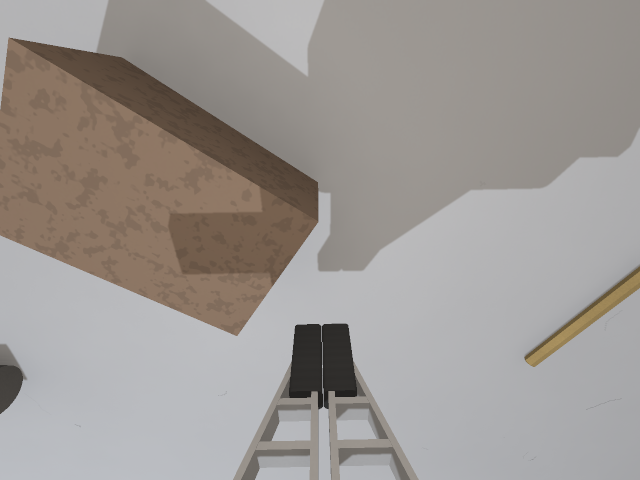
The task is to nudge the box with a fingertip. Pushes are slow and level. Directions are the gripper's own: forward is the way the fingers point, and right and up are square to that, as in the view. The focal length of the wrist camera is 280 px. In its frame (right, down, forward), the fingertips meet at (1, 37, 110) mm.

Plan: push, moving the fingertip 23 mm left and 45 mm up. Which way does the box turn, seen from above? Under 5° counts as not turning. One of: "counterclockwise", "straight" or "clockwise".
counterclockwise

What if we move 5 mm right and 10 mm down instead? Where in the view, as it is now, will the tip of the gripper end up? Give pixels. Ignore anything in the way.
(334, 350)

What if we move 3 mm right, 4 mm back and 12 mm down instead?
(329, 361)

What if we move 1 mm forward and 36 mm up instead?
(320, 251)

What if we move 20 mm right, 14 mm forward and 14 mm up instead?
(367, 281)

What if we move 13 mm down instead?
(322, 355)
